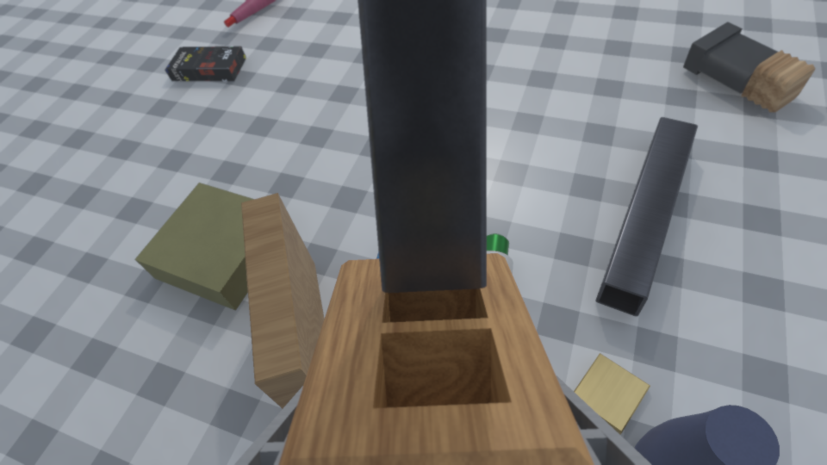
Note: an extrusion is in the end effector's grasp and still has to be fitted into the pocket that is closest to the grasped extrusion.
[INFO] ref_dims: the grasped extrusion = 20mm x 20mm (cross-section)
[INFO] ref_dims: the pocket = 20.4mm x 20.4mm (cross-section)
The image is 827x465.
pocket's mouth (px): (432, 295)
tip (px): (432, 268)
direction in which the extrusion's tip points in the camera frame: [0.05, 0.93, 0.35]
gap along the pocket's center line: 6 mm
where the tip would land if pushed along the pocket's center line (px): (433, 295)
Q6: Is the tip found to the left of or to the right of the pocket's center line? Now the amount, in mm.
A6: 0 mm
